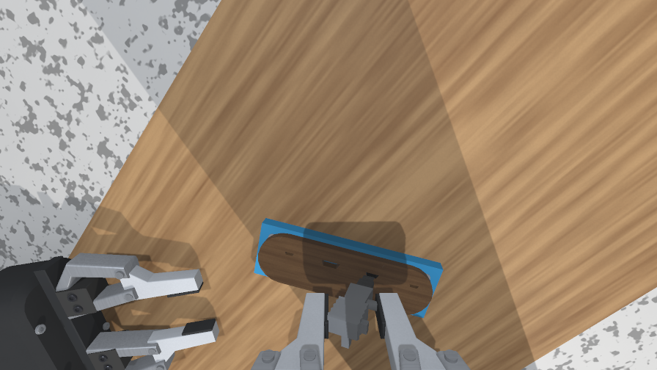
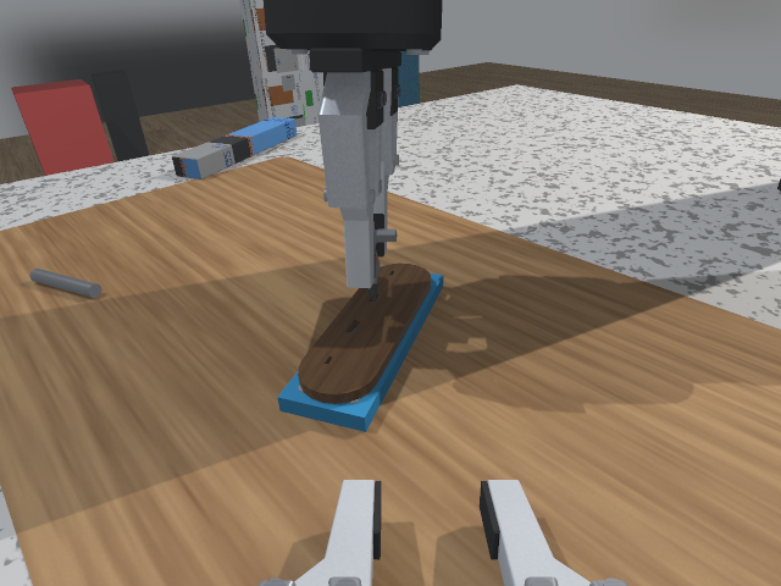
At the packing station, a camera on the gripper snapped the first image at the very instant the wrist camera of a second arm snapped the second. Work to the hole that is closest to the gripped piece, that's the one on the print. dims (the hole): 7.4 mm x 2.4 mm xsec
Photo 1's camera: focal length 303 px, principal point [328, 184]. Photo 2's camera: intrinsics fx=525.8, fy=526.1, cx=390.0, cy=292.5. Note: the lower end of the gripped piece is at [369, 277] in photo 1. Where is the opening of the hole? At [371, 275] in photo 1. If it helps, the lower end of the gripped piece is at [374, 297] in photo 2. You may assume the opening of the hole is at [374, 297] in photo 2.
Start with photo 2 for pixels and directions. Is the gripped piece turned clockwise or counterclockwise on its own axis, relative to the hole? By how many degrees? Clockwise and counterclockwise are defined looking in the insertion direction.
Counterclockwise, 12.3°
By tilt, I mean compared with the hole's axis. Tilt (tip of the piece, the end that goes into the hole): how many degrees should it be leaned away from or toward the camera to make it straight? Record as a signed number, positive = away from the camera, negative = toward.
-15.1°
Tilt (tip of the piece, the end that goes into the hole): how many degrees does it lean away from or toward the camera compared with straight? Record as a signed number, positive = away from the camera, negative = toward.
15.1°
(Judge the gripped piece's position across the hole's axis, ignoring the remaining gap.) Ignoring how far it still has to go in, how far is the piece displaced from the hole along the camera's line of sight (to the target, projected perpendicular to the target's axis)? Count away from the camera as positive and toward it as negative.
-1 mm
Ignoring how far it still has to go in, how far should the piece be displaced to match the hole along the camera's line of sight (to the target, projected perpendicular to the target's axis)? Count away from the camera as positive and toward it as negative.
+1 mm
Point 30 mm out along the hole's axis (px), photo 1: [372, 314]
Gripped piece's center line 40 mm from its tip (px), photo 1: [343, 324]
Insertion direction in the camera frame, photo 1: [0.12, -0.31, 0.94]
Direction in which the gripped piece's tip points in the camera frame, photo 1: [0.39, -0.23, 0.89]
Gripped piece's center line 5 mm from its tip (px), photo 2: [373, 289]
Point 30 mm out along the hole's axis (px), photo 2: [370, 236]
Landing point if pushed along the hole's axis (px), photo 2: [375, 299]
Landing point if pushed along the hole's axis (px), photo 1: [369, 276]
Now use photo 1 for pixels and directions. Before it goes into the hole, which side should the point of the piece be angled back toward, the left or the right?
It should be angled back toward the left.
